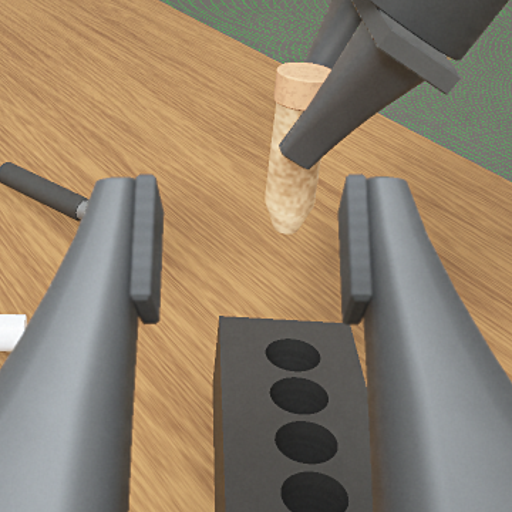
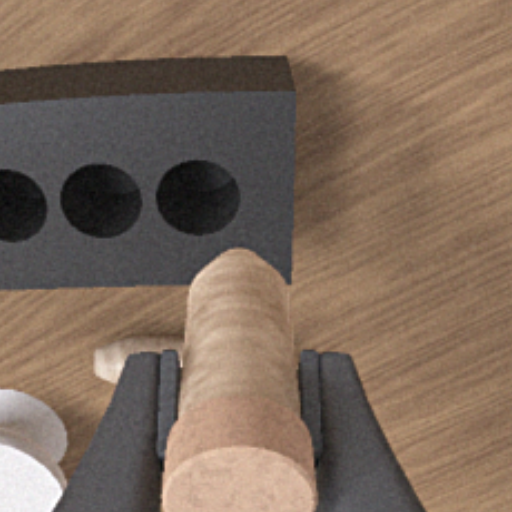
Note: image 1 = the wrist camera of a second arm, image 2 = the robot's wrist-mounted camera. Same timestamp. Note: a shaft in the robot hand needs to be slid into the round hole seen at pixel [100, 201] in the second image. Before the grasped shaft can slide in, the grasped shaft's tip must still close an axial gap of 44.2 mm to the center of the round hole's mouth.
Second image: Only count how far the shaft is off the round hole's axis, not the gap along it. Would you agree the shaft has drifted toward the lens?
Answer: Yes
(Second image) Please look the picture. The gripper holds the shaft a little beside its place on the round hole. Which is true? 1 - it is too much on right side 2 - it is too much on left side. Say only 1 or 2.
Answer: 1
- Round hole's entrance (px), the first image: x=299, y=395
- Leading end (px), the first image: x=285, y=227
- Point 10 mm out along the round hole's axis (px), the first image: x=303, y=370
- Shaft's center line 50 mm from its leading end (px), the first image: x=305, y=83
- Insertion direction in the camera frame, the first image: [-0.09, 0.88, 0.46]
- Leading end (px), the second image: x=238, y=269
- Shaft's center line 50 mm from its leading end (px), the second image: x=239, y=481
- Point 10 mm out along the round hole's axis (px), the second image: x=93, y=221
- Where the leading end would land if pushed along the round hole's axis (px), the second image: x=238, y=170
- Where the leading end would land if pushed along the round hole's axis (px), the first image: x=271, y=338
